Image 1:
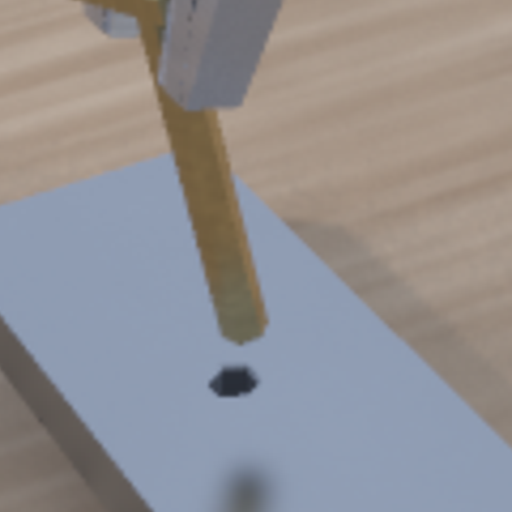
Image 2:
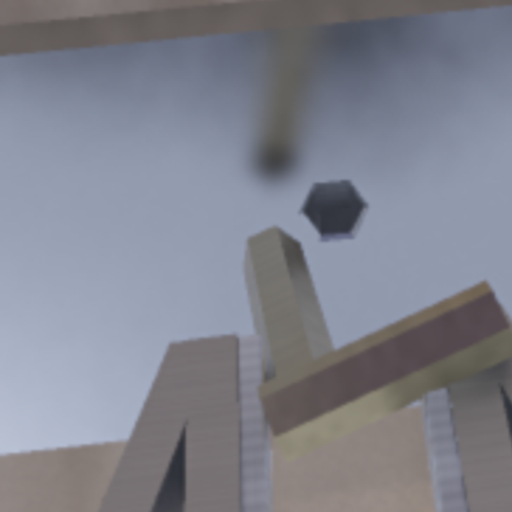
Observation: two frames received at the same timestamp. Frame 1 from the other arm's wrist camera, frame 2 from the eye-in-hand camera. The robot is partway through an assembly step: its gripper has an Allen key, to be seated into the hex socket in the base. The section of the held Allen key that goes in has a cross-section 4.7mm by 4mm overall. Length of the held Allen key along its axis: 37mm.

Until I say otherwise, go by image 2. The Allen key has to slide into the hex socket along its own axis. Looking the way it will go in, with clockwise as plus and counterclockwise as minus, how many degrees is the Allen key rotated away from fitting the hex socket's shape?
-17°
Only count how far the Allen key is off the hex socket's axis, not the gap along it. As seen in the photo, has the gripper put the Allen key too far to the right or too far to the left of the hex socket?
It has put it too far to the left.
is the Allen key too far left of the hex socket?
yes
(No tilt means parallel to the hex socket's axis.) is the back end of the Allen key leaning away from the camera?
no
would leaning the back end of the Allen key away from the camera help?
yes
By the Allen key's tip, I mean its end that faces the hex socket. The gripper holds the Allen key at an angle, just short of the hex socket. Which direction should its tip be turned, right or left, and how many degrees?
Right, 4 degrees
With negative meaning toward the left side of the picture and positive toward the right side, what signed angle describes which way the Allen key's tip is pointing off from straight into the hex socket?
-4°
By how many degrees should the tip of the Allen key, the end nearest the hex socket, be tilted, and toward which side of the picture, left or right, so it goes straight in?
4° to the right
